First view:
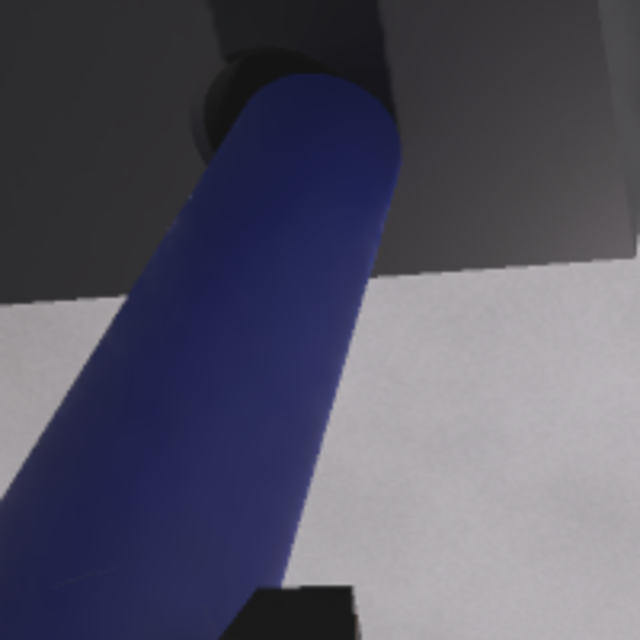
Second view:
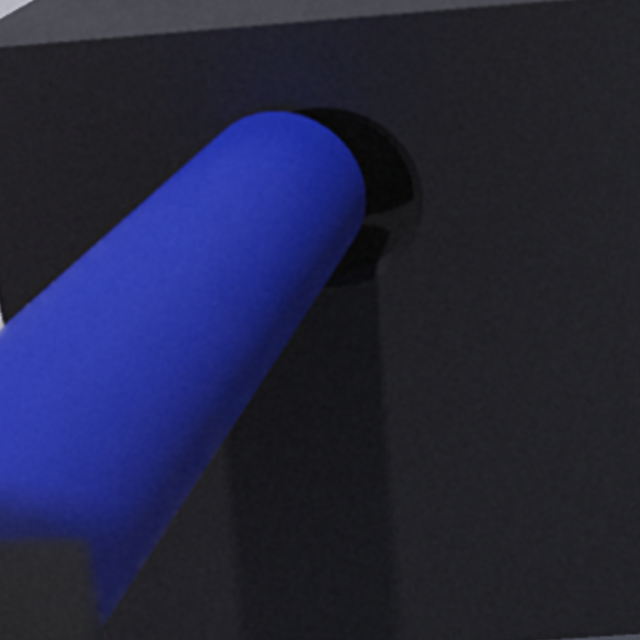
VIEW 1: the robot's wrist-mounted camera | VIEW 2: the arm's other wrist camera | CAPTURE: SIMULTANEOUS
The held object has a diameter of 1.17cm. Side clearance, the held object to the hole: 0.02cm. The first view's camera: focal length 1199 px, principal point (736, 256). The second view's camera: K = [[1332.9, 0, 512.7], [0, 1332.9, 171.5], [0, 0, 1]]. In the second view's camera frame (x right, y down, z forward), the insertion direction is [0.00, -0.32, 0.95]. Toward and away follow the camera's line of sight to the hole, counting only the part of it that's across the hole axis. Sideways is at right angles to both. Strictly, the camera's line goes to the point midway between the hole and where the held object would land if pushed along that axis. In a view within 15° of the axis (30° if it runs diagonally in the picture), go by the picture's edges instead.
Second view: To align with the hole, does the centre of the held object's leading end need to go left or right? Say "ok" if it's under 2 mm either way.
Right

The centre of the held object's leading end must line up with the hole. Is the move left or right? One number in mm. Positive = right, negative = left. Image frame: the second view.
3.0

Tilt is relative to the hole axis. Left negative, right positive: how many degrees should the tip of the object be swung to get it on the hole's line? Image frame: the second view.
-6°

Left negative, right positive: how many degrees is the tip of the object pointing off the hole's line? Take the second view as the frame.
6°

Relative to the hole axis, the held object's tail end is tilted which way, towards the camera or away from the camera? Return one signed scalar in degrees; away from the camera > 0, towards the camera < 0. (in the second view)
4

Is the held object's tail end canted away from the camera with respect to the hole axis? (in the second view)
Yes
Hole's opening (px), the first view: (282, 133)
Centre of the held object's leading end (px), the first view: (320, 148)
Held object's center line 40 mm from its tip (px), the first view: (162, 507)
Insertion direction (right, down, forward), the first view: [0.00, -0.49, 0.87]
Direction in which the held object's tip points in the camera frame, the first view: [-0.13, -0.48, 0.87]
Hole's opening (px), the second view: (327, 199)
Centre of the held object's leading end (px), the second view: (283, 192)
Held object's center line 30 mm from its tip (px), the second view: (102, 403)
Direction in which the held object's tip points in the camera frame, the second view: [0.13, -0.32, 0.94]
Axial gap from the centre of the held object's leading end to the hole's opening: 0.9 mm
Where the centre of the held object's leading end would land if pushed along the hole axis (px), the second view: (285, 188)
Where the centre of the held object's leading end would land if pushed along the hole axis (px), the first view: (323, 143)

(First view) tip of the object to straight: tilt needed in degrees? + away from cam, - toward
-5°

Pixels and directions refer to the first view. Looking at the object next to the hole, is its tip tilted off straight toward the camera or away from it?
Its tip is tilted off away from the camera.
